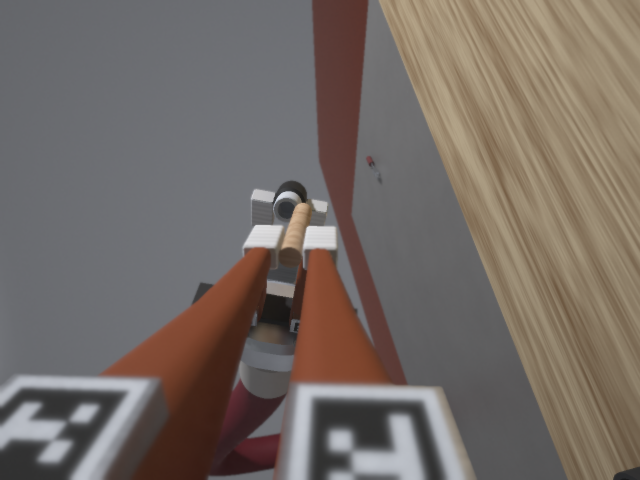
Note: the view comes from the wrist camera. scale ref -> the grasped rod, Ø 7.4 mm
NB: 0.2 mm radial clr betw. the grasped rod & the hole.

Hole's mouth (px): (286, 210)
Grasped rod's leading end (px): (303, 211)
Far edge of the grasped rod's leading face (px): (300, 219)
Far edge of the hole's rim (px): (284, 218)
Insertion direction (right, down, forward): [0.03, -0.39, 0.92]
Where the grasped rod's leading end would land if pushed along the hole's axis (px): (304, 207)
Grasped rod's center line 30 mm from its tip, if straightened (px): (296, 240)
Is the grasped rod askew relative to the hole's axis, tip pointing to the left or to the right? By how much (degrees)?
Right, 1°
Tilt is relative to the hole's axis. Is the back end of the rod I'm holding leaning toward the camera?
No.
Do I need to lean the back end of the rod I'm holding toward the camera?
Yes.
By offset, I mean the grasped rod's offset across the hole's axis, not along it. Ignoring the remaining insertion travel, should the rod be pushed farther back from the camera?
Yes.
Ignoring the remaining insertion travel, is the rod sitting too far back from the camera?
No.
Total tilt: 4°
